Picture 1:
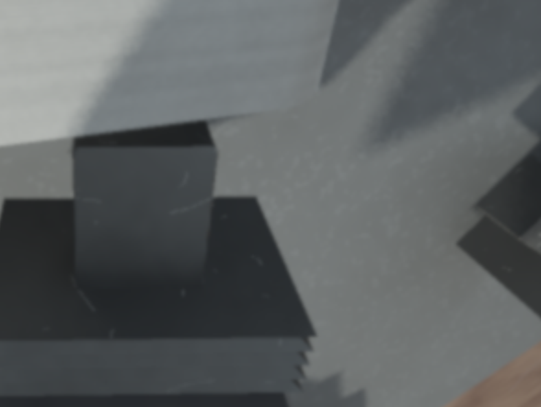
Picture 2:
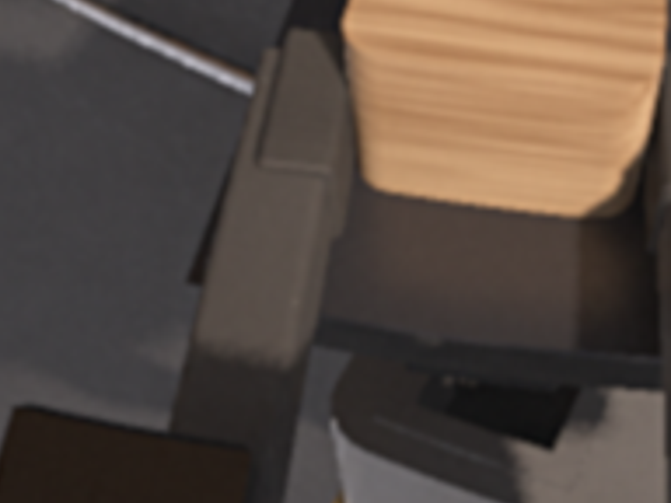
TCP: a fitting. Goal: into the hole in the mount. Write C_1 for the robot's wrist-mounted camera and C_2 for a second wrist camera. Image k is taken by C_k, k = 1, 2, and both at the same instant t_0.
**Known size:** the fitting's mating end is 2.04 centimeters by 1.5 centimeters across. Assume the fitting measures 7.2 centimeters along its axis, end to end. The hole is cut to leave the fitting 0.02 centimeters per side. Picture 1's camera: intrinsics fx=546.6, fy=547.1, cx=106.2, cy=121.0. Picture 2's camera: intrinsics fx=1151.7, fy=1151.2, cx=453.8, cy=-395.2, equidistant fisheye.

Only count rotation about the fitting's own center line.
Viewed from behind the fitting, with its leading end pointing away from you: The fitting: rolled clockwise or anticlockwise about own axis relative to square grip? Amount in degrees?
clockwise, 5°
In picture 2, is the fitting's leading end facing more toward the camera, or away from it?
away
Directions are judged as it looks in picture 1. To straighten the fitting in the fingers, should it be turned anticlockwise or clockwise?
clockwise
